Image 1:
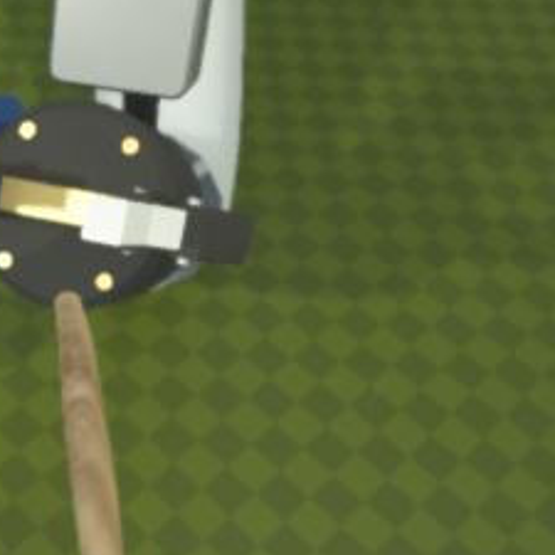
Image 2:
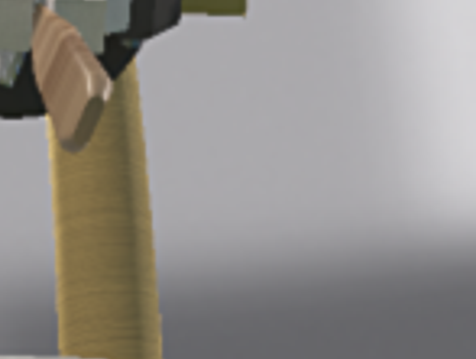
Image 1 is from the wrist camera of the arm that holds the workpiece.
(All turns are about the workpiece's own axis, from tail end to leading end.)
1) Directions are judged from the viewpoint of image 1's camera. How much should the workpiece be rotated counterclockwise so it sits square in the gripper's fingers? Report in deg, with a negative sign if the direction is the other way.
-19

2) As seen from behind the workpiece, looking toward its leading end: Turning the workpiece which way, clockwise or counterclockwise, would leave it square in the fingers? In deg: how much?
19° clockwise
